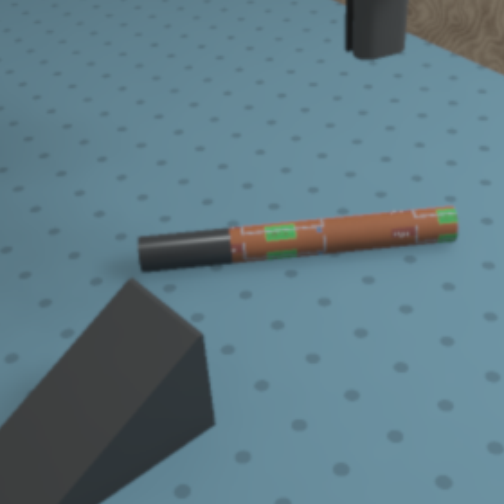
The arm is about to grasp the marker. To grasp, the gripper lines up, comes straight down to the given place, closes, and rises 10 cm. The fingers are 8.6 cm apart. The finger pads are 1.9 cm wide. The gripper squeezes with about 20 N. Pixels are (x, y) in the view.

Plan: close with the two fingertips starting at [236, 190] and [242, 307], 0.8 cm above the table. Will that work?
Yes
